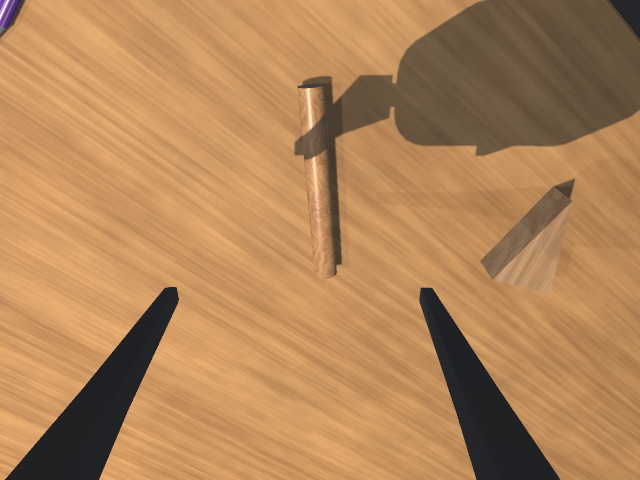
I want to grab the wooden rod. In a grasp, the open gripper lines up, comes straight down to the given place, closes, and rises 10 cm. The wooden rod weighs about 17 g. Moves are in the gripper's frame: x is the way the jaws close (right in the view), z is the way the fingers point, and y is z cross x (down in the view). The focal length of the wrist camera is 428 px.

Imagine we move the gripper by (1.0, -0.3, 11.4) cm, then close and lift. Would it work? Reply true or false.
true

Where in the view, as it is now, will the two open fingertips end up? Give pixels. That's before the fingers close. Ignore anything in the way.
(241, 192) and (400, 192)

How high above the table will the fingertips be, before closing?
0.8 cm
